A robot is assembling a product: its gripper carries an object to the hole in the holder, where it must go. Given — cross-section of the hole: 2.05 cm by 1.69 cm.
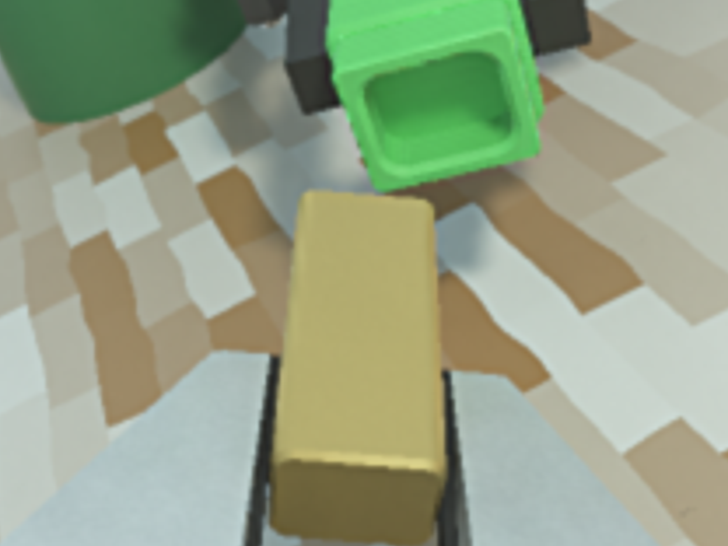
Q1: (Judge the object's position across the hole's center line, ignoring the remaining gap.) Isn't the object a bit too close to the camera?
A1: No
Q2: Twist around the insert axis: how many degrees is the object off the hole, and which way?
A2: 23°, clockwise
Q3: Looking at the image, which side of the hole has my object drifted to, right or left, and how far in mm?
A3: Left, 10.8 mm
